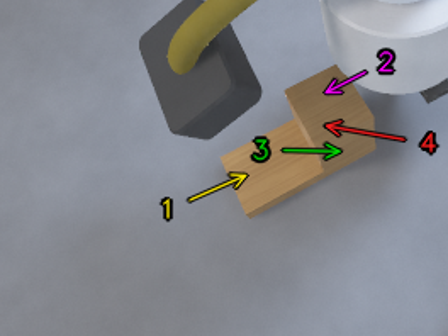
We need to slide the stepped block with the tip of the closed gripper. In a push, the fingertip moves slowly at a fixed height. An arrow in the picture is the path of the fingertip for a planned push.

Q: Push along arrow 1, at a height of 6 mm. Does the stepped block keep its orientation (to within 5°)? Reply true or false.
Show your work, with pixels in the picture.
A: The push goes from (189, 200) to (245, 175).
In the picture, it goes mostly right.
The center of mass is at (318, 132). Projected to the push's height, it's at (321, 141).
The push's line passes through the center of mass.
Pushing right, through the center of mass, slides it with almost no turn.
Answer: true
